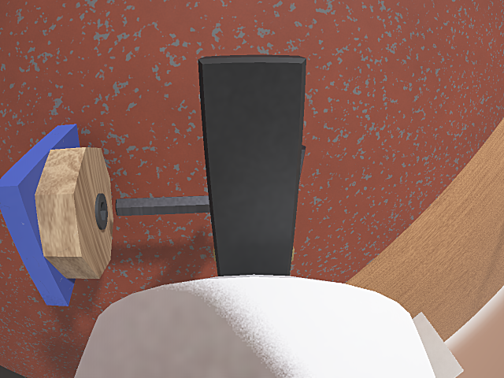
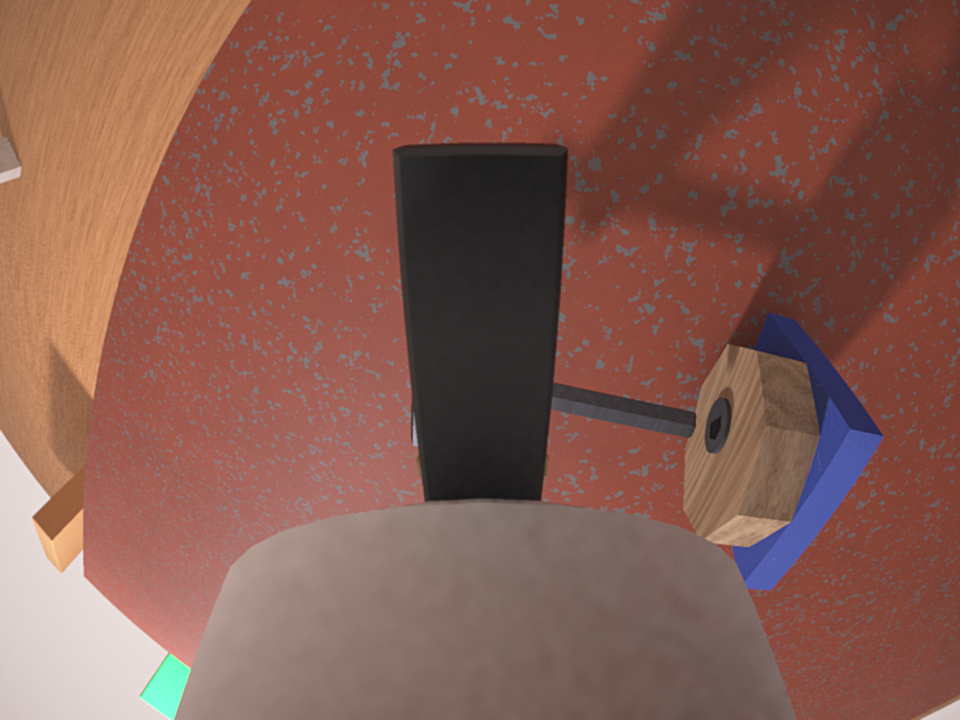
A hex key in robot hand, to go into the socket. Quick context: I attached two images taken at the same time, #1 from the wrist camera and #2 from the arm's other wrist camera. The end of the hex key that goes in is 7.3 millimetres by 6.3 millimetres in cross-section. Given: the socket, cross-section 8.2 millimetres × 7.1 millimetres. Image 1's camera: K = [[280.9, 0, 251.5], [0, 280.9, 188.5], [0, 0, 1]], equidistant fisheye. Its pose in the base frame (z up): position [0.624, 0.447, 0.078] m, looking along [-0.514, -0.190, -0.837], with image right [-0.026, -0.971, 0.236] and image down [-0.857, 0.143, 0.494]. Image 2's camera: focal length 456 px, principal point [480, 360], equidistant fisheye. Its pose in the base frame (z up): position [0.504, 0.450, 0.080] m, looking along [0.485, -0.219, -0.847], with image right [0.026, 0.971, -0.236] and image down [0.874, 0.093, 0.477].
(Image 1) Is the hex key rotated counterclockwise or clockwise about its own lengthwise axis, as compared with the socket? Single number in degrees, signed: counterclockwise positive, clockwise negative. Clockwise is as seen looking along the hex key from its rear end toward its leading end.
0
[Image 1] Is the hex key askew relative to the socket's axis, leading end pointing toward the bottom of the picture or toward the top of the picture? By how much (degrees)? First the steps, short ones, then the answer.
Leading end at [117, 207]
30 mm back along its center line: [194, 204]
If it were straight, that would be at [194, 204]
The difference has a component of 0.4 px toward the bottom of the picture
At about 2.64 px/mm, that's 0.4 / 2.64 = 0.2 mm
Its rear end leans asin(0.2 / 30) = 0° that way
Answer: 0 deg
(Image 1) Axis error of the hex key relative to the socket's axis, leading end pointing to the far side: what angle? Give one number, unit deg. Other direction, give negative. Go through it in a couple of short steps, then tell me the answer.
If it were straight, the hex key would be seen about 77° from end-on
It's seen about 77° from end-on
Its rear end leans 77 - 77 = 0°
Answer: 0
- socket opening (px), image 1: [103, 211]
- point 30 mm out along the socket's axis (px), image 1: [179, 208]
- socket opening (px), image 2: [715, 425]
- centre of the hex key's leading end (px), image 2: [692, 424]
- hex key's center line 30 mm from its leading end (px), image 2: [575, 400]
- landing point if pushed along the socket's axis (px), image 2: [713, 429]
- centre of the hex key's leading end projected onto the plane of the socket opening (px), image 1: [102, 207]
